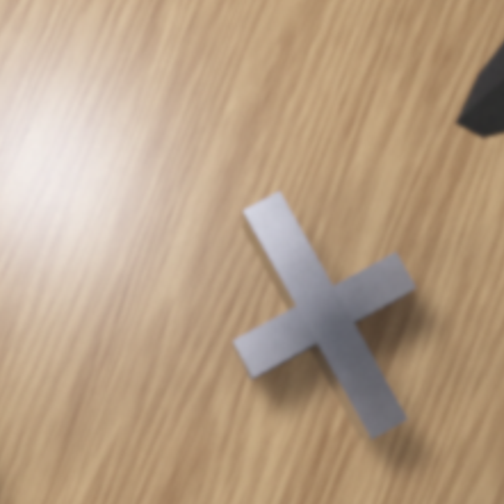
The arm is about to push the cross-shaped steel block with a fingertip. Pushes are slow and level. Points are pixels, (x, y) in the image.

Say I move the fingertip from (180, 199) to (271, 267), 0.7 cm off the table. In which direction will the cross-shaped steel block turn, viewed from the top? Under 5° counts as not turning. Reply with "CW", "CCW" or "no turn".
CW
